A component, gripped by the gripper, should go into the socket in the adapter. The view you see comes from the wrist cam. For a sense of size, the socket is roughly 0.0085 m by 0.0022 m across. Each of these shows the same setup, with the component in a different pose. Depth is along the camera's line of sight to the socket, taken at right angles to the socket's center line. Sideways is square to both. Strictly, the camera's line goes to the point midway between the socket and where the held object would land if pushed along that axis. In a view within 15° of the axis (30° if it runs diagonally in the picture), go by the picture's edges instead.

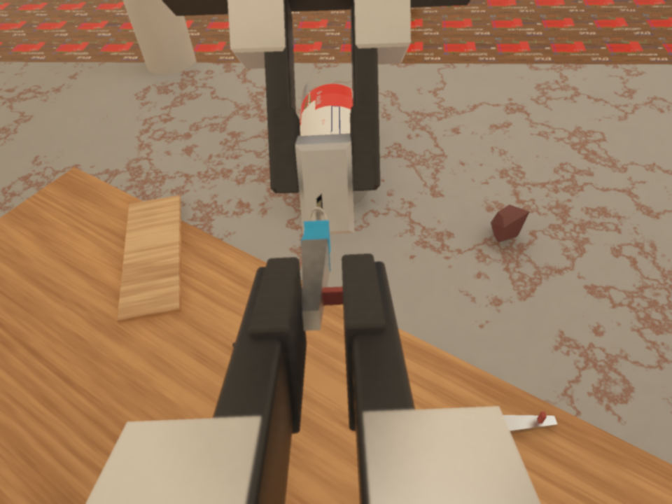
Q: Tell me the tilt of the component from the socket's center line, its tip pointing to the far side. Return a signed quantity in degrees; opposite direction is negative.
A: 0
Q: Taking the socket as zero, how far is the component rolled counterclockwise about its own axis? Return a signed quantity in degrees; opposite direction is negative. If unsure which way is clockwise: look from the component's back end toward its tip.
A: 0
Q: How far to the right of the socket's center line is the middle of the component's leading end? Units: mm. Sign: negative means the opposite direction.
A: 0.0
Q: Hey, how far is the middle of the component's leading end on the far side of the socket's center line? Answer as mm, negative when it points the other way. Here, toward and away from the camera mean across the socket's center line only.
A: 0.0
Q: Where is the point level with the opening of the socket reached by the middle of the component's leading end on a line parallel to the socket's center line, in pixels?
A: (319, 204)
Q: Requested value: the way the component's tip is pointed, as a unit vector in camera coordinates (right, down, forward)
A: [-0.01, -0.43, 0.90]
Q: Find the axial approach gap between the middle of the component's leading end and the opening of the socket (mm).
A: 5.2 mm

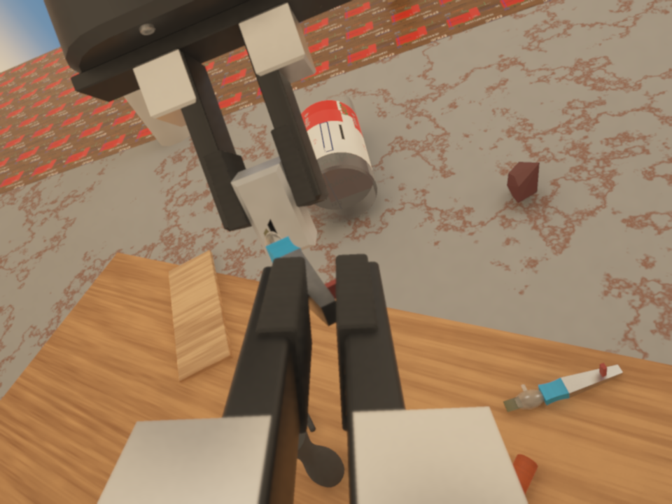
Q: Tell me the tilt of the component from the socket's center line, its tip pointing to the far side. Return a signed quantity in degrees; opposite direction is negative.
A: 14
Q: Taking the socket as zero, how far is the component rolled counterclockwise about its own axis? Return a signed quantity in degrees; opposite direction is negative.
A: -3
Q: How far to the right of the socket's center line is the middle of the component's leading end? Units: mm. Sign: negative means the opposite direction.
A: -0.6
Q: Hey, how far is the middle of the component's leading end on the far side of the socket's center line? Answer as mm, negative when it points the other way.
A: -1.3
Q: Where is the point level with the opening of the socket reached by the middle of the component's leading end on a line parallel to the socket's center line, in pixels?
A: (271, 225)
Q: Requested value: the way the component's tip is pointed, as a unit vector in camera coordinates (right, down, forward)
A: [-0.33, -0.27, 0.90]
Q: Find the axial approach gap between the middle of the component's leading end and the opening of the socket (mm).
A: 11.7 mm

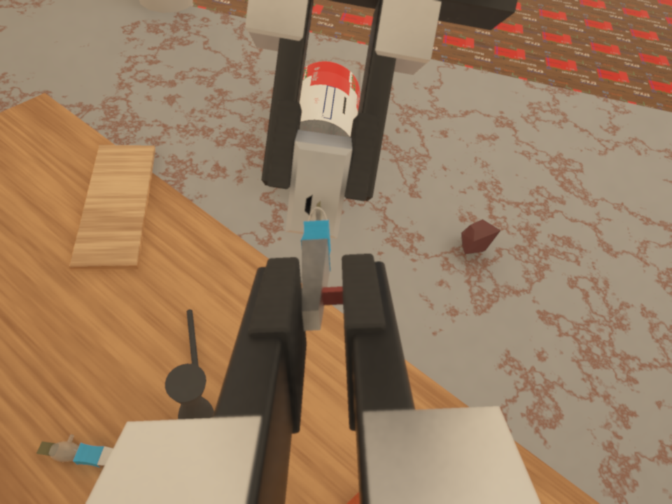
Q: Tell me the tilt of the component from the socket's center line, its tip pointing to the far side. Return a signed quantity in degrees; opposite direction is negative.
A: 3
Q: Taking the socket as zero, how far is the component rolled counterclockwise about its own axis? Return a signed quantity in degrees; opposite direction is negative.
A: 12
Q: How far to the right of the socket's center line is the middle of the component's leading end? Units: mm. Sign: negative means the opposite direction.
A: 4.0
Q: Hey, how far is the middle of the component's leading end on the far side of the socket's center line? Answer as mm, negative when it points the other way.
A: 0.7
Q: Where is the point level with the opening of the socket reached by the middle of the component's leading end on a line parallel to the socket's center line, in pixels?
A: (319, 208)
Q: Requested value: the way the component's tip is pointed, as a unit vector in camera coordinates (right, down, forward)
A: [-0.01, -0.43, 0.90]
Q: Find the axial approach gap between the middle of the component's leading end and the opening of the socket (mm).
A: 1.4 mm

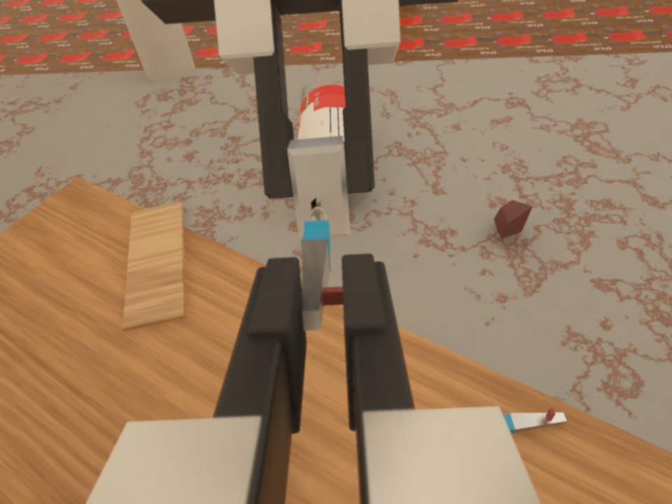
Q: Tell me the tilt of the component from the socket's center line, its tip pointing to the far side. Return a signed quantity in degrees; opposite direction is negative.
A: 0
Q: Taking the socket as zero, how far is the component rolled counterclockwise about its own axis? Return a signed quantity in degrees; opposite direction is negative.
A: -2
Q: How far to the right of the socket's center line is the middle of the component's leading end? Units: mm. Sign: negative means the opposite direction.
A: 1.8
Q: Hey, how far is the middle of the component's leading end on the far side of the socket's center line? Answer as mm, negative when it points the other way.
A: -1.0
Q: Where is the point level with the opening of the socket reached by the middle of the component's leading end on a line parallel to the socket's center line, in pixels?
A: (319, 206)
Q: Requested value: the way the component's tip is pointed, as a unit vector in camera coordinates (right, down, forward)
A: [-0.01, -0.43, 0.90]
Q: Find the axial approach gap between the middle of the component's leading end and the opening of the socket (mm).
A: 3.4 mm

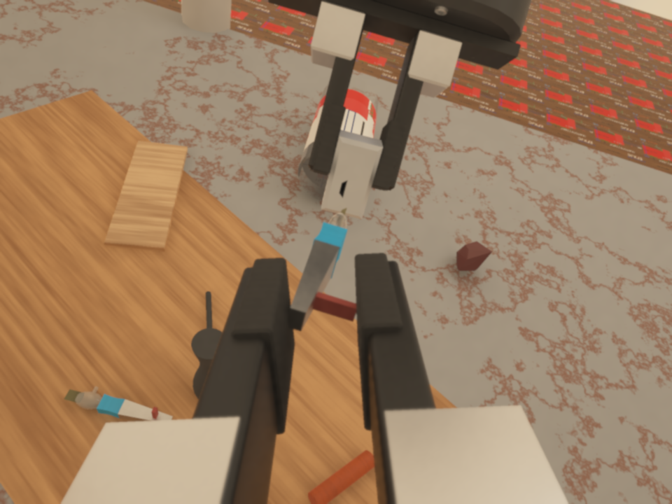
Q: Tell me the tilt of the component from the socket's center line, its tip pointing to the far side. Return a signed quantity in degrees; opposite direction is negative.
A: 1
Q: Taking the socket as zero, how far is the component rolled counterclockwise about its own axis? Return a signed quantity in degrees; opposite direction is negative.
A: 0
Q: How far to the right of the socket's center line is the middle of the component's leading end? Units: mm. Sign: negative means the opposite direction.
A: 0.6
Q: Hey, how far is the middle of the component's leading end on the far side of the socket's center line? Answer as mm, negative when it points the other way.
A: -5.0
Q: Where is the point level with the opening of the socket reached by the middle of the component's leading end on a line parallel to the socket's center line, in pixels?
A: (344, 177)
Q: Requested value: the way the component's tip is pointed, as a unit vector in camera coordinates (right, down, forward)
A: [0.16, -0.40, 0.90]
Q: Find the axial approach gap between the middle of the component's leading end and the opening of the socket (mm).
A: 46.4 mm

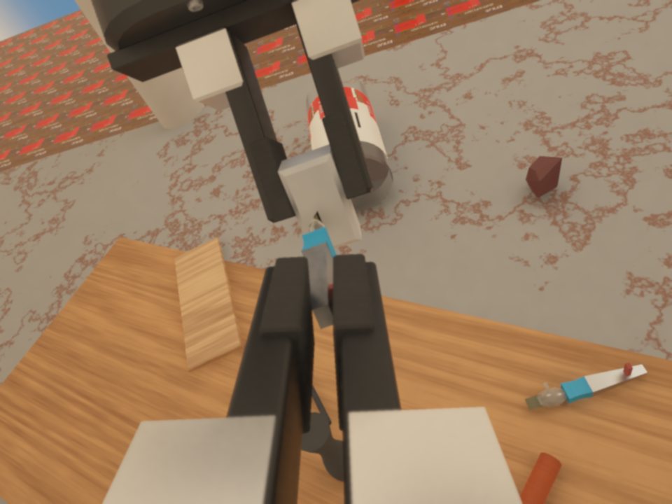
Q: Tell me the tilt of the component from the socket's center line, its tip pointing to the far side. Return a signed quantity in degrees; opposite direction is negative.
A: 5
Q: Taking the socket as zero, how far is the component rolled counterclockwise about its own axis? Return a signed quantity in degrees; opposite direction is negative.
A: 0
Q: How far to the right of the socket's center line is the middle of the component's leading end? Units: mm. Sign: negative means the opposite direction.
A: -0.2
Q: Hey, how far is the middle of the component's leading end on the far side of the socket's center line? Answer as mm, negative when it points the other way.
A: 0.0
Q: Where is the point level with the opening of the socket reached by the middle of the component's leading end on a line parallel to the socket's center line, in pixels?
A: (318, 221)
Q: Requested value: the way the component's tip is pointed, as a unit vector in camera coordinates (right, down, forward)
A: [-0.05, -0.35, 0.93]
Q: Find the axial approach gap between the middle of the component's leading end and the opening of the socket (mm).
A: 1.6 mm

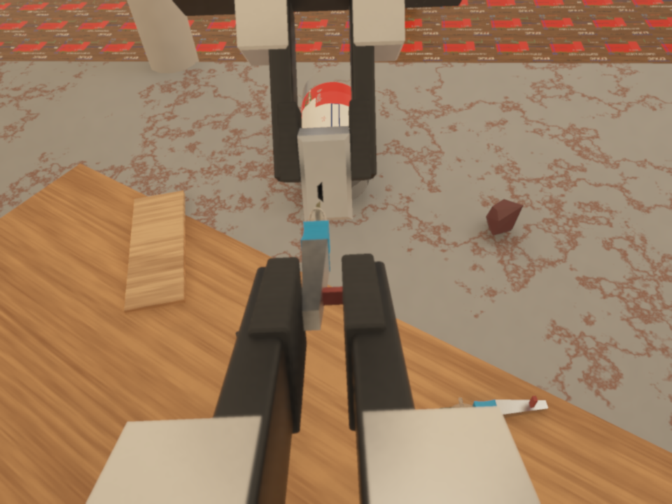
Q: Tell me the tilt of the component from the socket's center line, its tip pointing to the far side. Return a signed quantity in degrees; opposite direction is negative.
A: 0
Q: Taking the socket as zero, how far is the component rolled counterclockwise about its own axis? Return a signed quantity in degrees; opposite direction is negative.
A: 0
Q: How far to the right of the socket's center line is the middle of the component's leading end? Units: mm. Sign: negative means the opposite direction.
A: 0.0
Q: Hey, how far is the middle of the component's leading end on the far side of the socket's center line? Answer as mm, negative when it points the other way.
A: 0.2
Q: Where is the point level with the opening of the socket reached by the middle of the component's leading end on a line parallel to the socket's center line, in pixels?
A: (320, 192)
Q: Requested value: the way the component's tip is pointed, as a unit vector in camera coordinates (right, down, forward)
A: [-0.01, -0.43, 0.90]
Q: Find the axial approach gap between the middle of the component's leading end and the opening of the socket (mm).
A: 19.0 mm
